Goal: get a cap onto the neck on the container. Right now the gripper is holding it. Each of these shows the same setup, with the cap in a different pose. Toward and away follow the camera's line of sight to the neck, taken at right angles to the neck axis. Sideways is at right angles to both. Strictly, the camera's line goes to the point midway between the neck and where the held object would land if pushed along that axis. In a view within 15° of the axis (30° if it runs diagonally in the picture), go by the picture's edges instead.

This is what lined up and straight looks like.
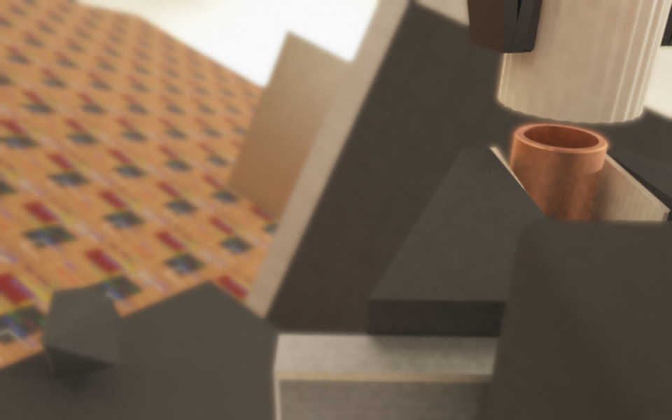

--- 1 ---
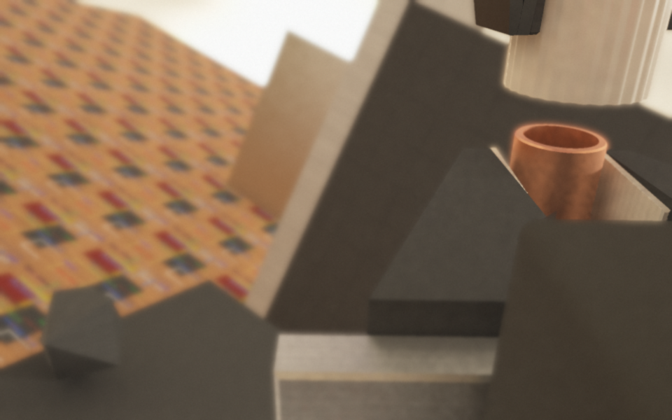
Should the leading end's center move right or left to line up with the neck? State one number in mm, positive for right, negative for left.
-0.4

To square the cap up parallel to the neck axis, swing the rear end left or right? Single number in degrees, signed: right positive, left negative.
+1

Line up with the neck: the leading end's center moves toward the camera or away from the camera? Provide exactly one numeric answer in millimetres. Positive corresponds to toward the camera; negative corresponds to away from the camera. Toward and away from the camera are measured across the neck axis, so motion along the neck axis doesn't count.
+0.5

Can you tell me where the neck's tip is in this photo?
(560, 136)

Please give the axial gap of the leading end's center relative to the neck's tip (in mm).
8.0

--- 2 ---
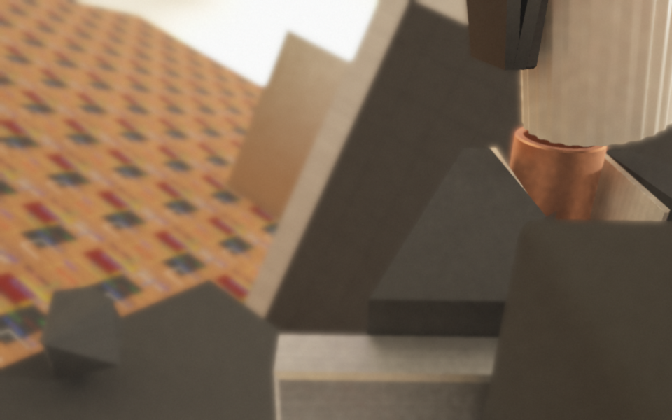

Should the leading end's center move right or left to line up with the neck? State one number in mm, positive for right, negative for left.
-4.3

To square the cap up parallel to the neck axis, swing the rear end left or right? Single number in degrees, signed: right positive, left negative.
+9

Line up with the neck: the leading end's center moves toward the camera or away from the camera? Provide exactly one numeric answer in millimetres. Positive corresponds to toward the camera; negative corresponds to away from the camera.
-0.7

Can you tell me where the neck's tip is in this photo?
(560, 136)

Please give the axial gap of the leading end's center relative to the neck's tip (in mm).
4.2

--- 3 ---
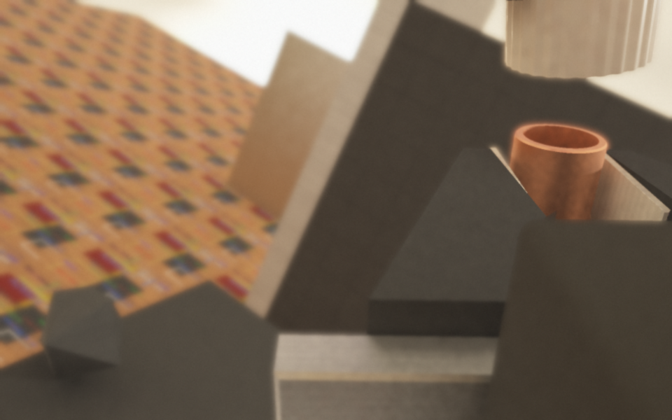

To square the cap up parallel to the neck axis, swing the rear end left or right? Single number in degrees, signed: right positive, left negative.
+6

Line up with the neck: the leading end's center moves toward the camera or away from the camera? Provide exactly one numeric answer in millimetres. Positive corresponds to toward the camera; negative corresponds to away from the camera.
+1.9

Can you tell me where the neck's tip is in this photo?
(560, 136)

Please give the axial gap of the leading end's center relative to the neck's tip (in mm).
12.6

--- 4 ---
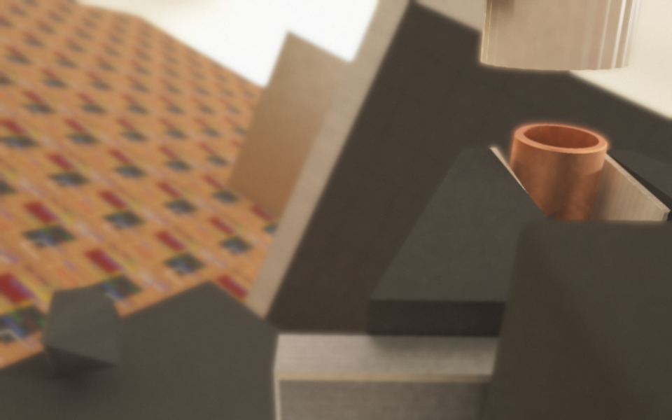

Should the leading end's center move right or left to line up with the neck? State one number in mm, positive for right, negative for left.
+3.3

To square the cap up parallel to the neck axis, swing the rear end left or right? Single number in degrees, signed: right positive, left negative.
+3

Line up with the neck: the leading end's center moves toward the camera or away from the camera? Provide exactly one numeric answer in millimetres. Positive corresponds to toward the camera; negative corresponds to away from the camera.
-2.2

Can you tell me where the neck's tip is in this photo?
(560, 136)

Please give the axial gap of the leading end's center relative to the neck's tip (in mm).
12.3

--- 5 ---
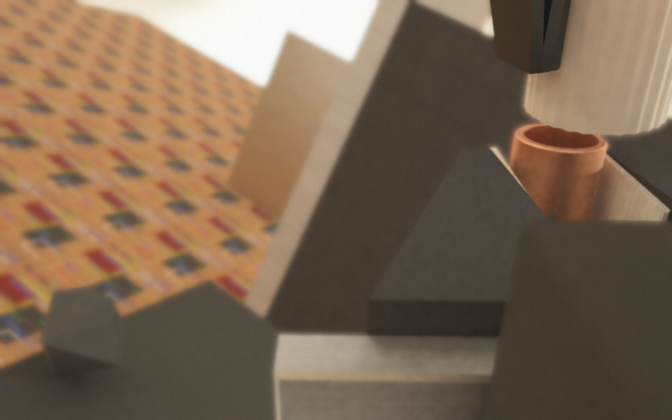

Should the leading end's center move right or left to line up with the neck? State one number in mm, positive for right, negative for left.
-4.0

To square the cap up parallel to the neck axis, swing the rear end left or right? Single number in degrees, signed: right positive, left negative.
+1

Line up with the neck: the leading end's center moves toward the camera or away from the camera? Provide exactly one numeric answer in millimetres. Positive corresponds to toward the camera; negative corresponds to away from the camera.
+4.0

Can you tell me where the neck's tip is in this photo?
(560, 136)

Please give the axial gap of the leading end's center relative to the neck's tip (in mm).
4.2

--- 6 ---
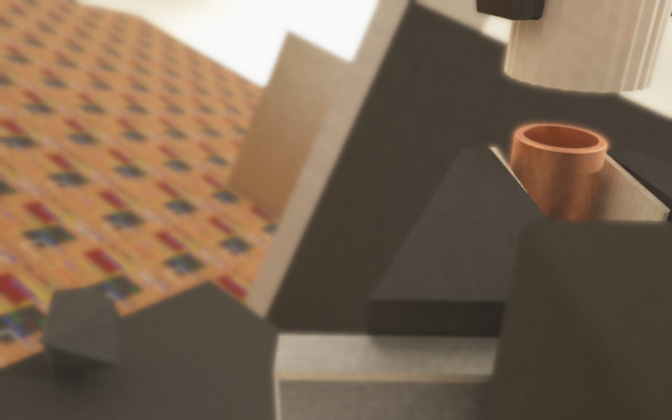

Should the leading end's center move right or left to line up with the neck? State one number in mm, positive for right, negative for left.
-0.3

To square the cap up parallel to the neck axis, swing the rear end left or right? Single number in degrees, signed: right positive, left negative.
0

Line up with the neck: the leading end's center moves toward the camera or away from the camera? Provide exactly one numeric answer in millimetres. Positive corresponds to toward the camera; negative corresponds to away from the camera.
+0.4

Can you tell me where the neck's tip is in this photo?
(560, 136)

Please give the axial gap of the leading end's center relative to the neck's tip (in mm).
10.0
